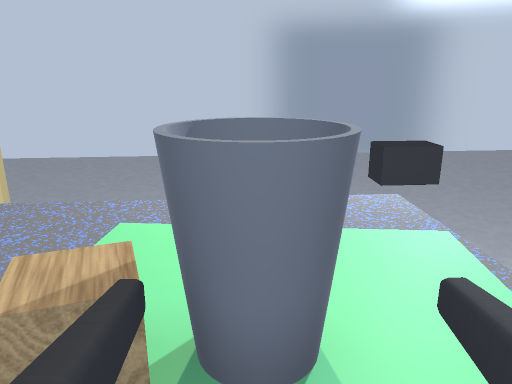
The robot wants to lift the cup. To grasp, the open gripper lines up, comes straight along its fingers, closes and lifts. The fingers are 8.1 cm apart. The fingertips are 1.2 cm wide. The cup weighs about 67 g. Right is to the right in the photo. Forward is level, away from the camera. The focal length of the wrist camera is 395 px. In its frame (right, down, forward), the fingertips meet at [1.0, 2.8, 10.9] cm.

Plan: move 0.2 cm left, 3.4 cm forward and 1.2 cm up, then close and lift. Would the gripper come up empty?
Yes.

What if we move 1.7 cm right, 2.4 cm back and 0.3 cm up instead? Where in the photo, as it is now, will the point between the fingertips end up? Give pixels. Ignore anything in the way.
[381, 338]

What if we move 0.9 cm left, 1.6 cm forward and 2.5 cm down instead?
[258, 336]

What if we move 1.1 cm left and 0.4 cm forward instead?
[250, 287]

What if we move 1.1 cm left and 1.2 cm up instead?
[252, 255]

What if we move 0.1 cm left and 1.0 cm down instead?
[286, 327]

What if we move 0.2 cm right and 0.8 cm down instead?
[297, 320]

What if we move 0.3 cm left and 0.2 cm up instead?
[279, 289]
